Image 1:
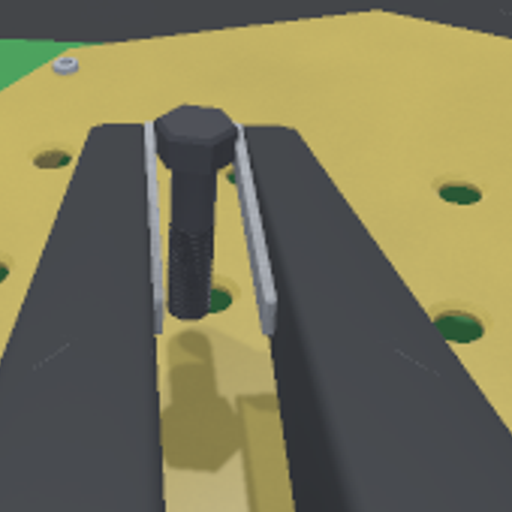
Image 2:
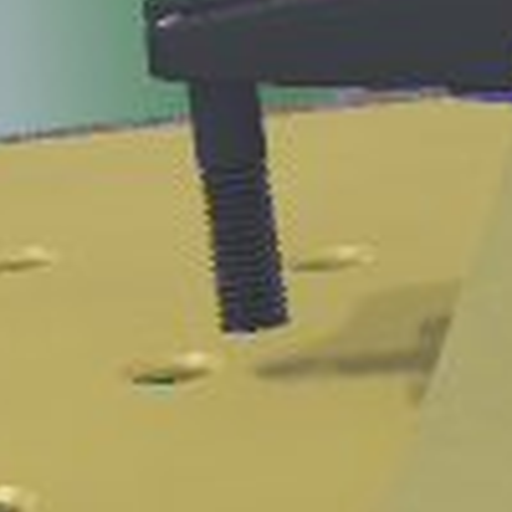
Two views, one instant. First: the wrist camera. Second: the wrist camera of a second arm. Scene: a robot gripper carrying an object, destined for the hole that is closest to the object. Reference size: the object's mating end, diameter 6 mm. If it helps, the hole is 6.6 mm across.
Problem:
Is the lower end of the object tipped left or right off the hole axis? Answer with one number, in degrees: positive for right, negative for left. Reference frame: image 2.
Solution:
+0.8

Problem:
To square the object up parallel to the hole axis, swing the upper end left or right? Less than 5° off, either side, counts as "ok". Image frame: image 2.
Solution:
ok

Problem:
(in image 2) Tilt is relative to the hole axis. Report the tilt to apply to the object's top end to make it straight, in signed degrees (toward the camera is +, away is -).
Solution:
+5.0°

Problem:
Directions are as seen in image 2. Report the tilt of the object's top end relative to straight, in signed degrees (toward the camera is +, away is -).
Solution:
-5.0°

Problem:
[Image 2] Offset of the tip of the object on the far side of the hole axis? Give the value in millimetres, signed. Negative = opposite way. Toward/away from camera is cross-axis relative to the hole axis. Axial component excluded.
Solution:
-4.7

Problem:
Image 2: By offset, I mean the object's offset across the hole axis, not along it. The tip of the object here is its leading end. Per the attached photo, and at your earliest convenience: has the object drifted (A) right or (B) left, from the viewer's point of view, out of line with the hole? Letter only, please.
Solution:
A

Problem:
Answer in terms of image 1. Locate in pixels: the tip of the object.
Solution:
(188, 308)

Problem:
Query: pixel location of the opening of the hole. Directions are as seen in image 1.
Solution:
(208, 293)

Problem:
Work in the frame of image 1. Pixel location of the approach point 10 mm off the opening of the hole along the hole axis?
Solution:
(206, 234)

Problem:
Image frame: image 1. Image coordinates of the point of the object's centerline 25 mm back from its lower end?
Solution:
(195, 144)

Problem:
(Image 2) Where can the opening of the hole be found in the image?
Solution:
(171, 367)

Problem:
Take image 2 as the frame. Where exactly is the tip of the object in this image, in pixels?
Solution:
(255, 325)

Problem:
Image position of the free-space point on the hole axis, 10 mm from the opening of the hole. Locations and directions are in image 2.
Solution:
(156, 253)

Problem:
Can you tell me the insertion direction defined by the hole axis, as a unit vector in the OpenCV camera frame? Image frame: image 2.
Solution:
[0.07, 0.97, 0.24]

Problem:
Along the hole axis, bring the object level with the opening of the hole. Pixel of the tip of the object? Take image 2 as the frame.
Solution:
(260, 371)

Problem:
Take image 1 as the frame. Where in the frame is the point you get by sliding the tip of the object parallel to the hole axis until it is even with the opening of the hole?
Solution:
(189, 332)

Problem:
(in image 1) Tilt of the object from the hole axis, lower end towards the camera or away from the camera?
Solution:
Towards

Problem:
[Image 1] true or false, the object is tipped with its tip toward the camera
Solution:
true
